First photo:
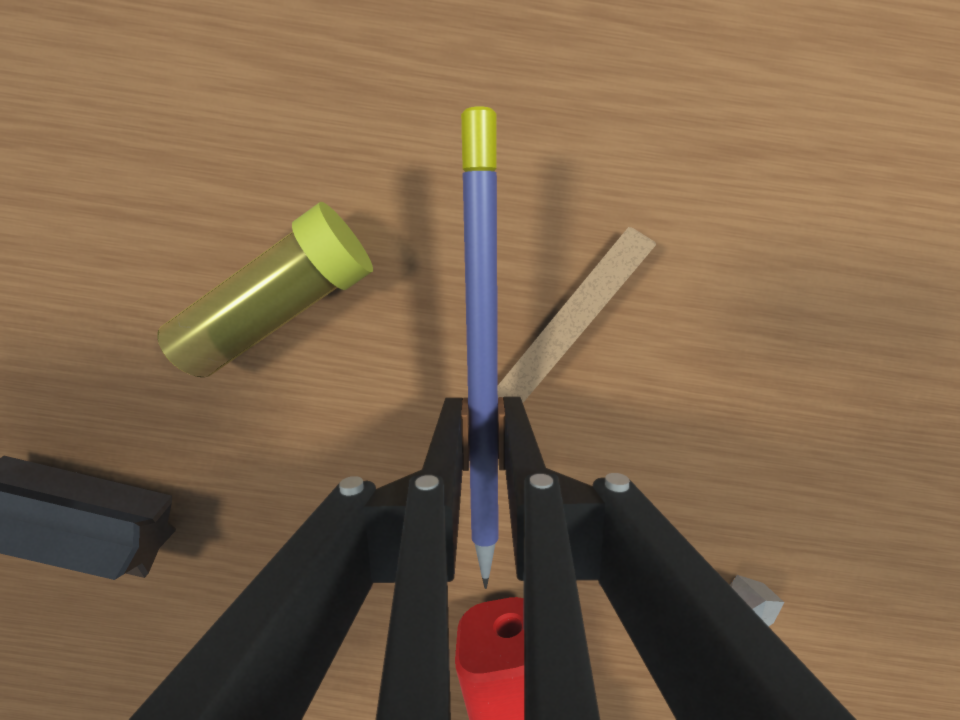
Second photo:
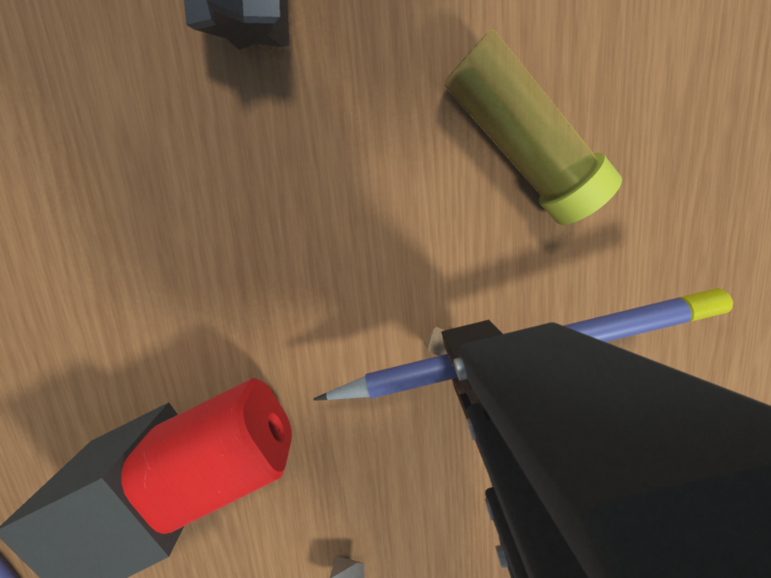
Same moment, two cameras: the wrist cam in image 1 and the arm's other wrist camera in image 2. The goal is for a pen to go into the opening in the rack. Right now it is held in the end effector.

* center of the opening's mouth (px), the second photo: (276, 427)
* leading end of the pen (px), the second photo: (313, 399)
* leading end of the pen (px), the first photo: (485, 587)
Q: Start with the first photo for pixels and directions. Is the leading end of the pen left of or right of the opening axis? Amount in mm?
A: left, 4.9 mm
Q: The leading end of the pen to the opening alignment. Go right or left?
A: right
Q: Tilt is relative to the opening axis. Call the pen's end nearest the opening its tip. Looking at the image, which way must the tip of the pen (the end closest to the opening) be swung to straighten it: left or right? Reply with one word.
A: right
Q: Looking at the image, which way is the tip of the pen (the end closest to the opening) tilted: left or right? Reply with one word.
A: left
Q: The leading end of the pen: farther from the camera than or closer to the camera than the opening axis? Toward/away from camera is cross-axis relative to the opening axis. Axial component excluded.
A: closer
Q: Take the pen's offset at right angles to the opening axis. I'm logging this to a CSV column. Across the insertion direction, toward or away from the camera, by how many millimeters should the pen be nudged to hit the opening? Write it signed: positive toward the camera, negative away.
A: -1.6
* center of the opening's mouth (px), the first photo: (508, 625)
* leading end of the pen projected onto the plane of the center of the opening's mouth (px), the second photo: (269, 421)
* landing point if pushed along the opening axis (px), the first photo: (496, 632)
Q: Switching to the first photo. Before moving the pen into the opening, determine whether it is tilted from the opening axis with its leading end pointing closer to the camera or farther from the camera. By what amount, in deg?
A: farther, 7 degrees
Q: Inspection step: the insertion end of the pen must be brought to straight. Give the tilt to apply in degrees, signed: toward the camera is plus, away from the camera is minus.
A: 7°
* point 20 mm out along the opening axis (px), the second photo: (324, 403)
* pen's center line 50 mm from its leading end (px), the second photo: (446, 367)
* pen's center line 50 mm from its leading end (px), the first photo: (483, 459)
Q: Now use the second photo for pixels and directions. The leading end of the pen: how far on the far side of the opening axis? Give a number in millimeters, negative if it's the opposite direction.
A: -4.1
